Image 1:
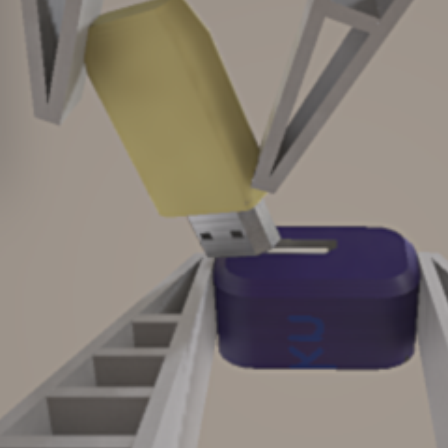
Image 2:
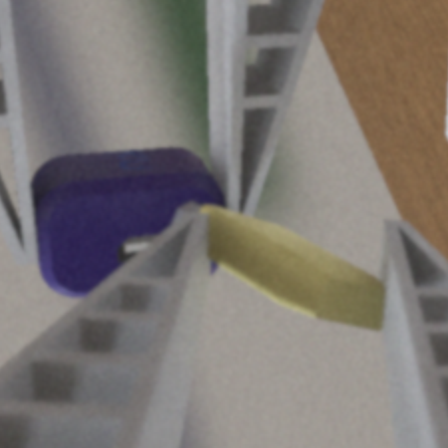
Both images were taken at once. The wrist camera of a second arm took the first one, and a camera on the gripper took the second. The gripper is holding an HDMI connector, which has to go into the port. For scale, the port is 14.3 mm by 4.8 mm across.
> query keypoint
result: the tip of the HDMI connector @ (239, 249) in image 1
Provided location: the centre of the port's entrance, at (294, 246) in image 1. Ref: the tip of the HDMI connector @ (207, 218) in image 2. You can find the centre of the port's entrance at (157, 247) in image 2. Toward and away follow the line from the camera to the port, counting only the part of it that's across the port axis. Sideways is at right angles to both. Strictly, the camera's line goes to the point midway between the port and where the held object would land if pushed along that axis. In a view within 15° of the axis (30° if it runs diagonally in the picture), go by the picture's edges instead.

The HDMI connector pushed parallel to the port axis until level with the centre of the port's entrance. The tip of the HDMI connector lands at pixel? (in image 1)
(239, 261)

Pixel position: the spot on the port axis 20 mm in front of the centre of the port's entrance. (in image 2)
(180, 298)

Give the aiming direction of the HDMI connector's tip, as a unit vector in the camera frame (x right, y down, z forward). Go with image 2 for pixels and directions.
[-0.61, -0.35, 0.71]

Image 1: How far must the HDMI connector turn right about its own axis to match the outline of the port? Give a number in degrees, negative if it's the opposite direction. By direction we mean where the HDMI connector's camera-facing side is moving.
27

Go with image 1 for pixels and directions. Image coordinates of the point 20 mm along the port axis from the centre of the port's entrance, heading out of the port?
(292, 131)

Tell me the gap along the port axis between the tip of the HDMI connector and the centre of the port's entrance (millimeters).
2 mm

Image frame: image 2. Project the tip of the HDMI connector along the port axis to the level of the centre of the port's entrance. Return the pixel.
(204, 214)

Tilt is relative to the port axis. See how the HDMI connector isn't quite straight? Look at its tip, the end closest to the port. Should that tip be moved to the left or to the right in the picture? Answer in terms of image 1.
Left

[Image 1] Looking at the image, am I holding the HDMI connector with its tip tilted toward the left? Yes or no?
No

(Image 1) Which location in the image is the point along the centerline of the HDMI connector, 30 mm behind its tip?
(157, 76)

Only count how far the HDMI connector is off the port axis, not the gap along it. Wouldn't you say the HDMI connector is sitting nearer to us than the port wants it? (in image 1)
Yes
